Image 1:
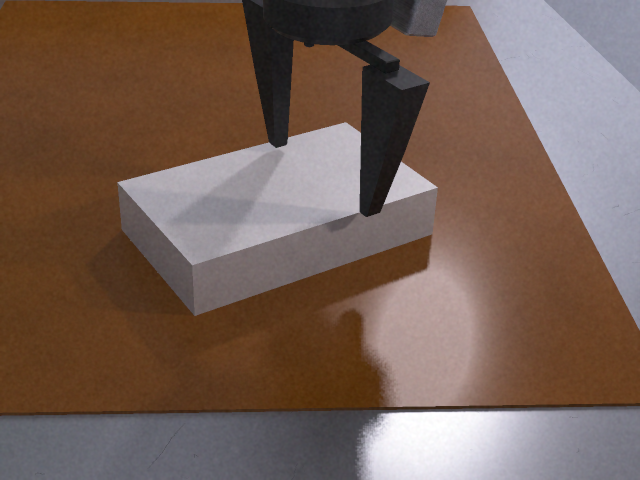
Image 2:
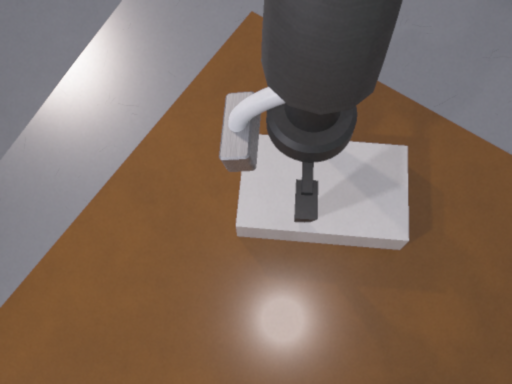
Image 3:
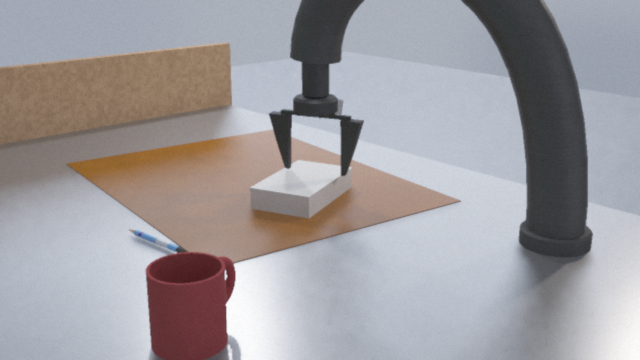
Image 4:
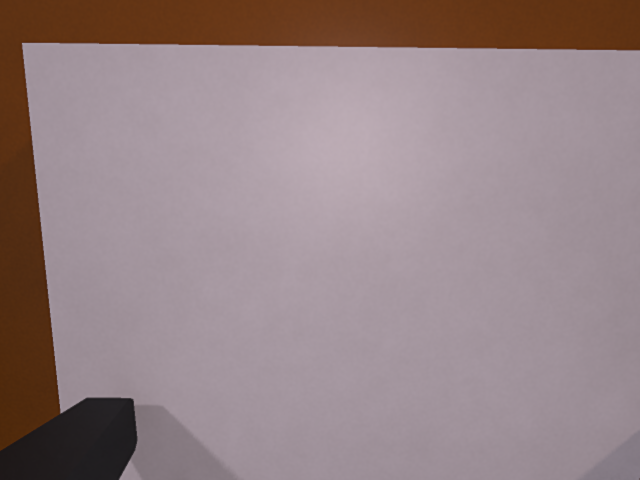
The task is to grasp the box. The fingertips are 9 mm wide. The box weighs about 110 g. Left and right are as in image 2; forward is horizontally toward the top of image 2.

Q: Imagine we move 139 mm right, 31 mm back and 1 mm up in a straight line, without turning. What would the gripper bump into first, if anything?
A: Nothing
